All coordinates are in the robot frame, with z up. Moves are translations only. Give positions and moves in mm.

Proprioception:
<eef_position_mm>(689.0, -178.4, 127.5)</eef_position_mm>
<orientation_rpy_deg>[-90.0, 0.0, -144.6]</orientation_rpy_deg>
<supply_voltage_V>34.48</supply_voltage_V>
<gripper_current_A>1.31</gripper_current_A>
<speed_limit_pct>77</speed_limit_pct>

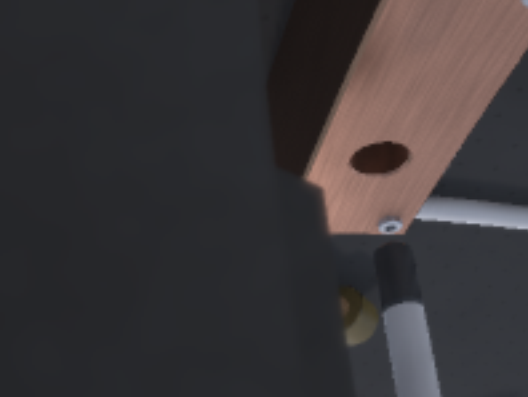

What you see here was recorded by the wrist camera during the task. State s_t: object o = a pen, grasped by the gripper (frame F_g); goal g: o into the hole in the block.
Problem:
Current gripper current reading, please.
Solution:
1.31 A
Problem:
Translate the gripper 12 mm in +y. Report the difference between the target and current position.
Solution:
(0.0, 12.0, 0.0)
